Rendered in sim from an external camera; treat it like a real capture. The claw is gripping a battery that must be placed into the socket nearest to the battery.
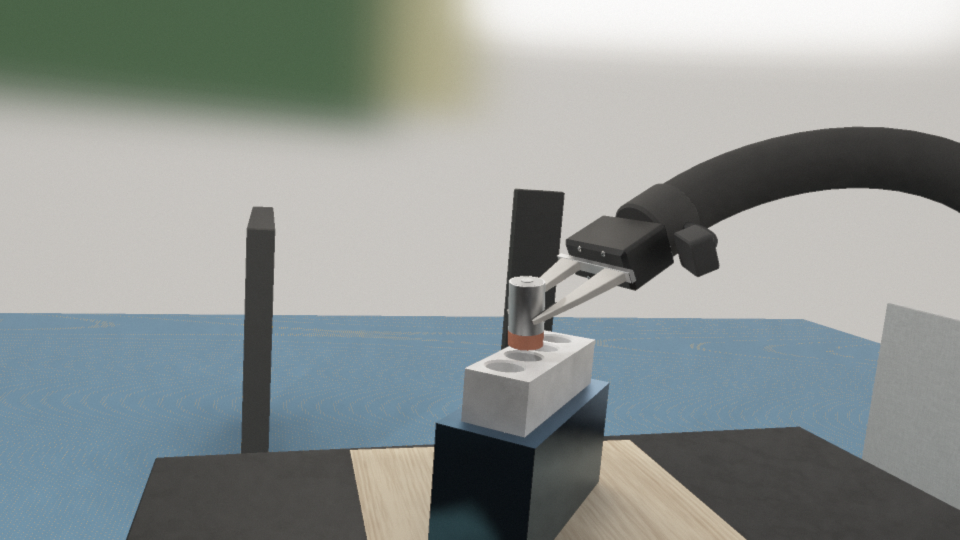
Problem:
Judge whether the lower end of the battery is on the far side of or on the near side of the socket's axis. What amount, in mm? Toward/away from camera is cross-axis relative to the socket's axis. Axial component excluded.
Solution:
Unclear from this view: probably between 14.0 mm to the near side and 1.0 mm to the far side. I'd look again from closer, or from another side.

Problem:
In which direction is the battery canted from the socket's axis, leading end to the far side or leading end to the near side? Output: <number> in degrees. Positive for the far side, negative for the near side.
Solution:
7.4

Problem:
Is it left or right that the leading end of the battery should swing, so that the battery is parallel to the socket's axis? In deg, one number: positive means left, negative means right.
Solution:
3.3

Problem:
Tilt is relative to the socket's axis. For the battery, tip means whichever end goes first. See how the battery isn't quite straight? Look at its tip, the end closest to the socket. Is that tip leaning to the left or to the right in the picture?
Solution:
Right

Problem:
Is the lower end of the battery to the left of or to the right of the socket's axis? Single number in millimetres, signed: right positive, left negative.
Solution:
0.6

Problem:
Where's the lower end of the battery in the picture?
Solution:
[525, 344]

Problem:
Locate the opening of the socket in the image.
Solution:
[524, 355]

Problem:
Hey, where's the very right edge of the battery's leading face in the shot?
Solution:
[543, 344]

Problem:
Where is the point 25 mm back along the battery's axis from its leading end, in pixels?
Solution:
[526, 318]

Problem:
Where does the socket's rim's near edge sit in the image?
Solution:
[523, 360]

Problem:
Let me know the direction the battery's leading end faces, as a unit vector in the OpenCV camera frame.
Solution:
[-0.01, 0.96, 0.27]

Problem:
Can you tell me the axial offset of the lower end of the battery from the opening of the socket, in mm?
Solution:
11.2

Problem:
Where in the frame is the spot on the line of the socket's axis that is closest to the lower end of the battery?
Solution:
[525, 343]

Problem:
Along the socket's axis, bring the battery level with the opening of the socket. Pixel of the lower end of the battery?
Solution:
[524, 355]

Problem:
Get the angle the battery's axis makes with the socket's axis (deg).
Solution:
8.1
